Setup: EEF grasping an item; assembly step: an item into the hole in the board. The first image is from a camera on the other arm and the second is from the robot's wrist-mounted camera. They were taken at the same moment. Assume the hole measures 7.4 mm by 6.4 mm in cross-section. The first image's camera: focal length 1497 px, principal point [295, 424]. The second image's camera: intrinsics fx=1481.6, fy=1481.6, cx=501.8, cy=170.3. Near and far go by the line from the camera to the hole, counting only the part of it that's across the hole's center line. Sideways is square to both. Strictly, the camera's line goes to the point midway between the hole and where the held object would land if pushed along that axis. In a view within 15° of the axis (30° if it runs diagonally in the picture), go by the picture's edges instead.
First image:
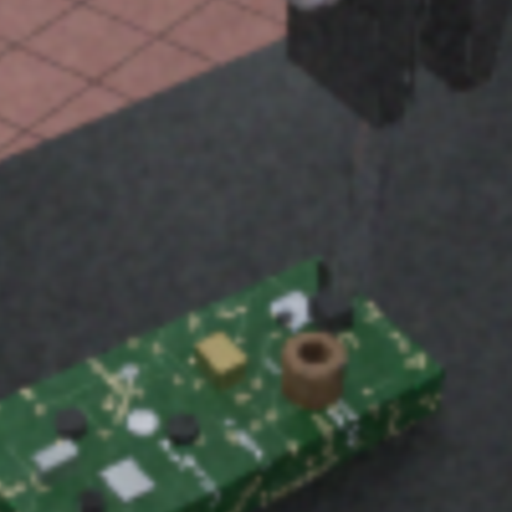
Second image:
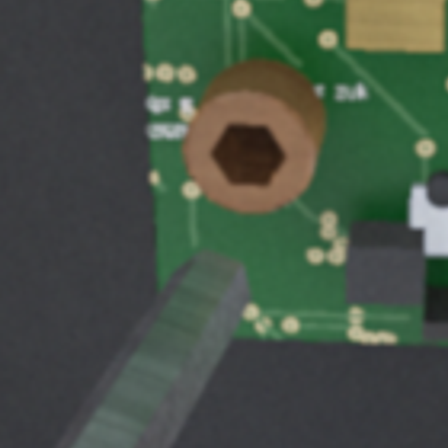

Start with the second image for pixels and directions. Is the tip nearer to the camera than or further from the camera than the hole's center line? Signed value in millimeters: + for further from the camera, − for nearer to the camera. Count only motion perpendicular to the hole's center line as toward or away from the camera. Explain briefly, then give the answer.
The second image: tip at [214, 282], hole at [248, 155]
The first image: tip at [347, 287], hole at [314, 352]
Let g be the gap along the axis, d the offset away from the second image's camera, and s the offset to the right in the second image
s ≈ 1.3 mm
In the second image it looks 11.5 mm out along the axis: 0.42 g + 0.91 d - 0.01 s = 11.5
In the first image it looks 12.9 mm out along the axis: 0.72 g + 0.25 d + 0.65 s = 12.9
Solving: g = 14.7 mm, d = 5.9 mm
So: +5.9
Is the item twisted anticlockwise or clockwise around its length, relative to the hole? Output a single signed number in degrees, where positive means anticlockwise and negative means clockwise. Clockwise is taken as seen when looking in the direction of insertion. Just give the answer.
-18
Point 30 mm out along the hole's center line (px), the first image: [325, 235]
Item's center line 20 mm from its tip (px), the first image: [362, 212]
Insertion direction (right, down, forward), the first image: [-0.05, 0.68, 0.73]
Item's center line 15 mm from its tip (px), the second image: [161, 369]
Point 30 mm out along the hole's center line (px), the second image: [188, 307]
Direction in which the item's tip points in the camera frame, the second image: [0.10, -0.39, 0.92]
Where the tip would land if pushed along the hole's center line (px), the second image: [241, 211]
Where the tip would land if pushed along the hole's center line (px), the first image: [341, 343]
